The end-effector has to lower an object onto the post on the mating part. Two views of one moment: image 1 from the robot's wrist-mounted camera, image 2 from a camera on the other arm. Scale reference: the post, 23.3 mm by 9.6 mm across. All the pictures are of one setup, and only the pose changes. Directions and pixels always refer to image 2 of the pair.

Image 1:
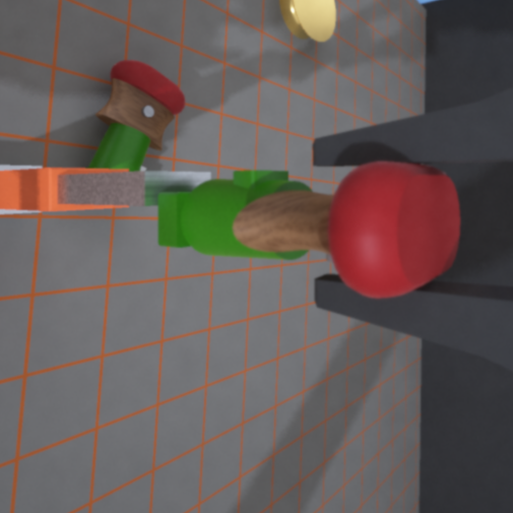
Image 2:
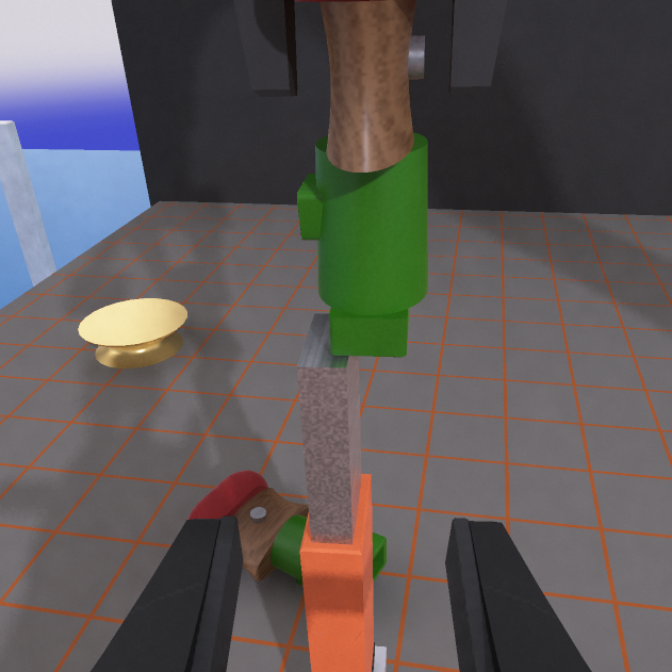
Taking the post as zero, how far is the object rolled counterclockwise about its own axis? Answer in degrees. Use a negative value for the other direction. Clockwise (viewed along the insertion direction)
0
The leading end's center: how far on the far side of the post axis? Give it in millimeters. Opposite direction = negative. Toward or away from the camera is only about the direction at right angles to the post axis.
5.1
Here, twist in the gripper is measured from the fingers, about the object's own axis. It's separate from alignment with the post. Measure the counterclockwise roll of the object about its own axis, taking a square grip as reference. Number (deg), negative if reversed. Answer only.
0
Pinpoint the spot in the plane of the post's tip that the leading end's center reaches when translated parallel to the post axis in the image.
x=373, y=325
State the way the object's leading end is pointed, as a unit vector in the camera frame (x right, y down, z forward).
[0.03, 0.85, 0.53]

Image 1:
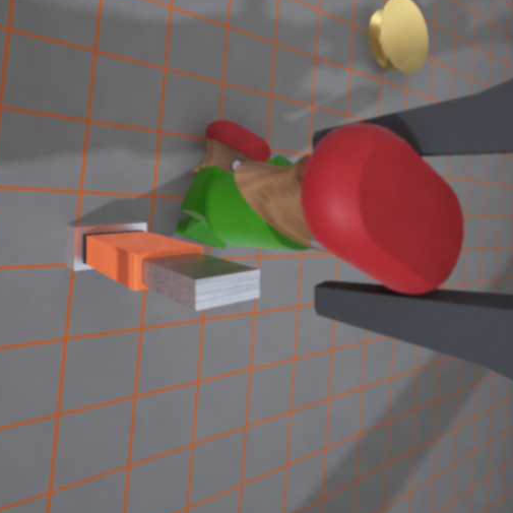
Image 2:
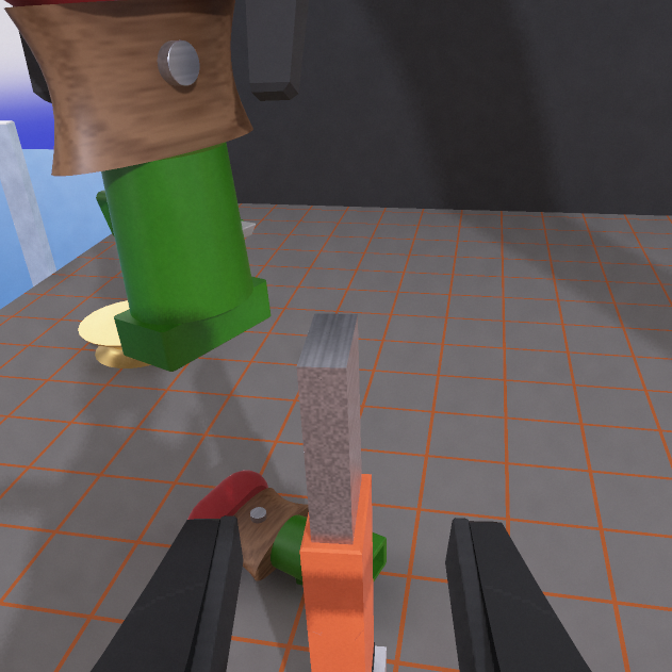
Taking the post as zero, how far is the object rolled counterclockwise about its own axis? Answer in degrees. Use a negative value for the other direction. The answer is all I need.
-29
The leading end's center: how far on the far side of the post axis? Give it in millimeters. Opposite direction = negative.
5.2
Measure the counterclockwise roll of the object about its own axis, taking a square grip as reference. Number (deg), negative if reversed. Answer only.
-29
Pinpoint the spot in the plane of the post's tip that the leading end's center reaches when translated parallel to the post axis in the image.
x=201, y=339
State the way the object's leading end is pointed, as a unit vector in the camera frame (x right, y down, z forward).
[0.06, 0.86, 0.50]

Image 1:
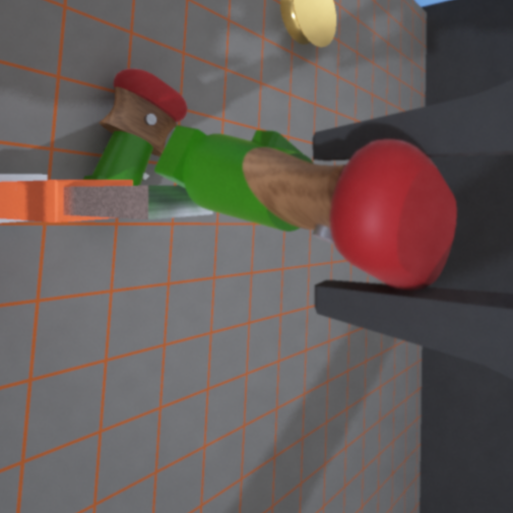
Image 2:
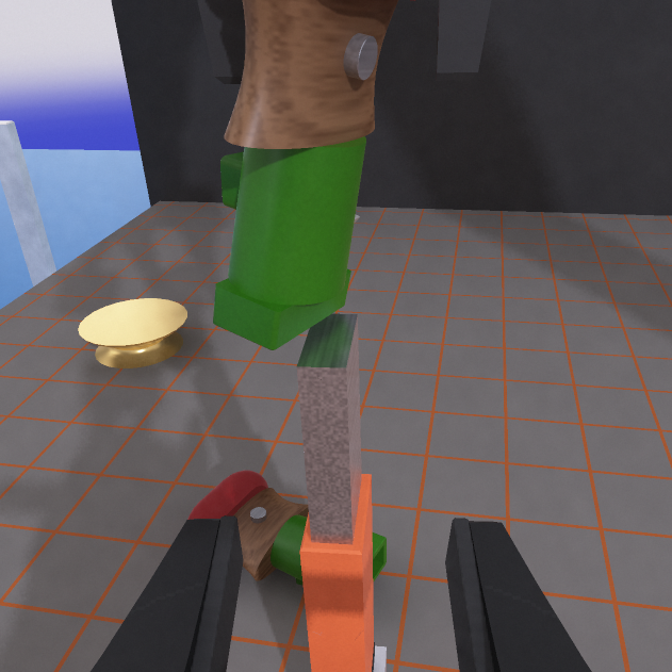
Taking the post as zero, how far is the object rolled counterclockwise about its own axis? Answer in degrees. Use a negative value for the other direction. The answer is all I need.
-23
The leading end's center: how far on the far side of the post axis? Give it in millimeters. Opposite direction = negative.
4.9
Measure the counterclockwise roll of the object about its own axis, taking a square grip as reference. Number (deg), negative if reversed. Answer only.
-23
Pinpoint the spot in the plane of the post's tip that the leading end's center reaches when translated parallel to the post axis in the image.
x=284, y=330
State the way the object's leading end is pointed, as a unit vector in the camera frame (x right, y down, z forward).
[-0.18, 0.83, 0.53]

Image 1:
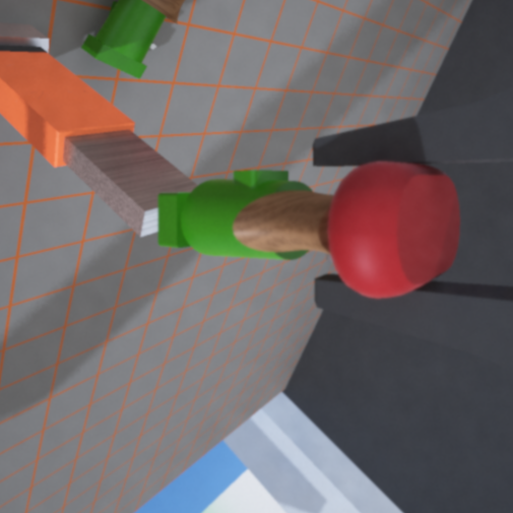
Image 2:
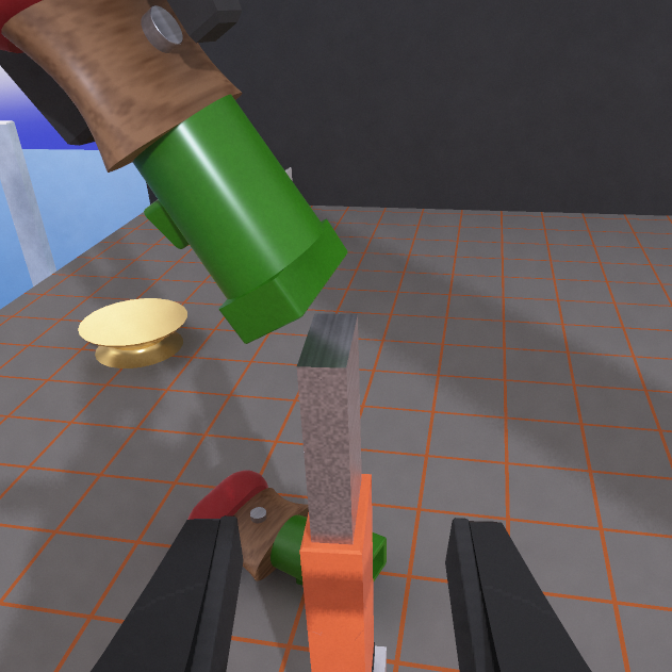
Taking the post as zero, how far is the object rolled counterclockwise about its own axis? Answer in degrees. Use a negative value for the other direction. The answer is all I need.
-12
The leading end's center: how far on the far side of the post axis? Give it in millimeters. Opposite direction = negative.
1.1
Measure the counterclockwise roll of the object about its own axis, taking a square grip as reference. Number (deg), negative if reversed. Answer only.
0
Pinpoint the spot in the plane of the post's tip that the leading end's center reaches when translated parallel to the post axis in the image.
x=302, y=337
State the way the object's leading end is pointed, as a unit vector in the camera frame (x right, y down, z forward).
[0.54, 0.76, 0.36]

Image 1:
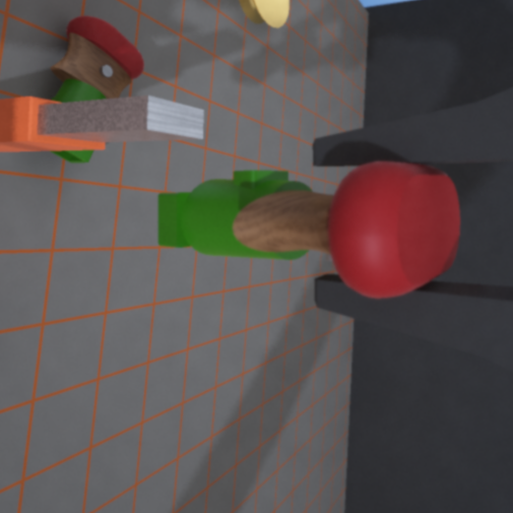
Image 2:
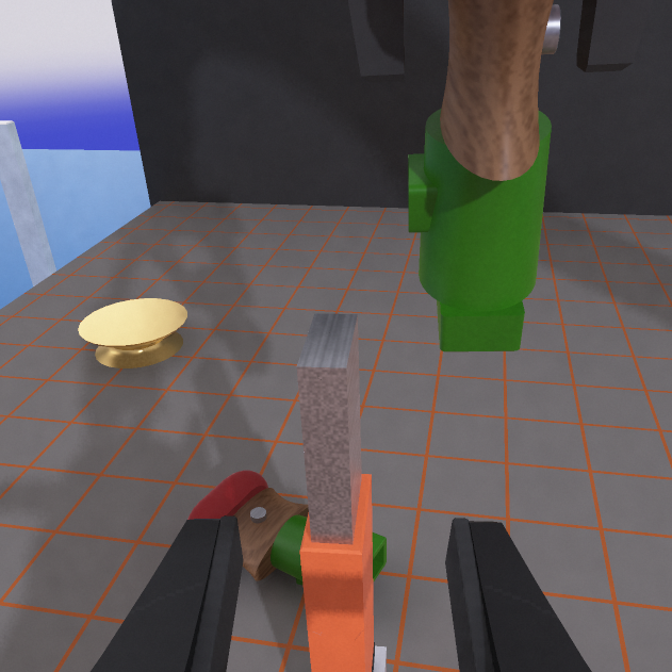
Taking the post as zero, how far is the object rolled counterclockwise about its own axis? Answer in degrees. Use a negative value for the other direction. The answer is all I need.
2
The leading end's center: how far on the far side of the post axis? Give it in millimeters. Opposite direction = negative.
3.5
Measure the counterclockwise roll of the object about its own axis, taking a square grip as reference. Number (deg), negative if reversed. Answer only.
0
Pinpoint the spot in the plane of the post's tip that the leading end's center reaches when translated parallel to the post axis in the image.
x=472, y=332
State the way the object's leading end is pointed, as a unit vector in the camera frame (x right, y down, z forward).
[0.06, 0.75, 0.66]
